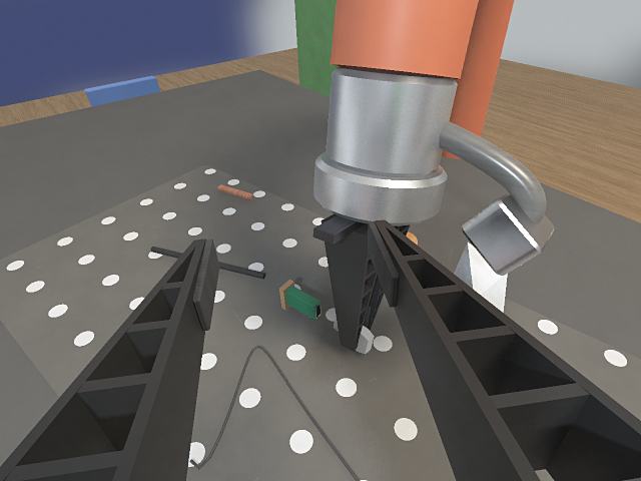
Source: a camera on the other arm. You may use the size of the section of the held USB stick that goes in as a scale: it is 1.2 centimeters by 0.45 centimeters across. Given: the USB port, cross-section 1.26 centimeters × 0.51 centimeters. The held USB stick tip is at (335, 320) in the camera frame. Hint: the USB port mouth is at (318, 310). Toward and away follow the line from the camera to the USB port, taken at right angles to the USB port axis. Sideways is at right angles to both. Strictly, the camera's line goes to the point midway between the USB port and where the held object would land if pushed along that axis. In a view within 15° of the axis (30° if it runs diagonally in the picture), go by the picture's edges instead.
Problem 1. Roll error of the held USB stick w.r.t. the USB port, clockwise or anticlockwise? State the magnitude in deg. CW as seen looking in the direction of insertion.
Unclear from this view: somewhere between 28° clockwise and 3° anticlockwise. A closer look or another angle would help.
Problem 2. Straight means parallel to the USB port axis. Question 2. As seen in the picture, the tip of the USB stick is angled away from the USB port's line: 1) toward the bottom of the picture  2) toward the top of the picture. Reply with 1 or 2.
2
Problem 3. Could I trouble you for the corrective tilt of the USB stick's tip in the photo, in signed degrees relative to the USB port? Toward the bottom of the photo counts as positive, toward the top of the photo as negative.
+6°
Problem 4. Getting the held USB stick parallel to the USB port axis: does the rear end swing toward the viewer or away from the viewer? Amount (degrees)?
4° away
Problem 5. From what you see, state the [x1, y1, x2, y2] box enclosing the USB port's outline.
[316, 303, 320, 317]
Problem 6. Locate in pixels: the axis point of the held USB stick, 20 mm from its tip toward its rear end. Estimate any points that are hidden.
(354, 334)
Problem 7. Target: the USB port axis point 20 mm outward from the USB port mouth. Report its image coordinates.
(338, 322)
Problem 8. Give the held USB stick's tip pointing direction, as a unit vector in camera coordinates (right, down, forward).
[-0.73, -0.44, 0.53]
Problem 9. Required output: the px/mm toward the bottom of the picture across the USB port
1.2
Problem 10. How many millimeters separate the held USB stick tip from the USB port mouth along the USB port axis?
18 mm
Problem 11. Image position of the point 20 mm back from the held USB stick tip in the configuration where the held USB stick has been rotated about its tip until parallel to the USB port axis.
(356, 332)
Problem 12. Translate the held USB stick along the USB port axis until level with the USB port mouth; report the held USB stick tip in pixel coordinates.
(318, 311)
